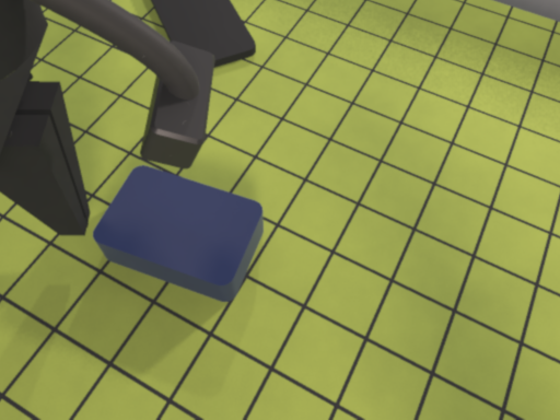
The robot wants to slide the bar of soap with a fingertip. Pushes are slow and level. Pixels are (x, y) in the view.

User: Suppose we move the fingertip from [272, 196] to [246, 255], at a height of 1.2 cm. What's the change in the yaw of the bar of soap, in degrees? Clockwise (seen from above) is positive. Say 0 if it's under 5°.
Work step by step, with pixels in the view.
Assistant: In the view, it goes mostly down.
The center of mass is at [182, 231].
The push's line passes right of the center of mass.
Pushing down, right of the center of mass, turns it clockwise.
Answer: 33
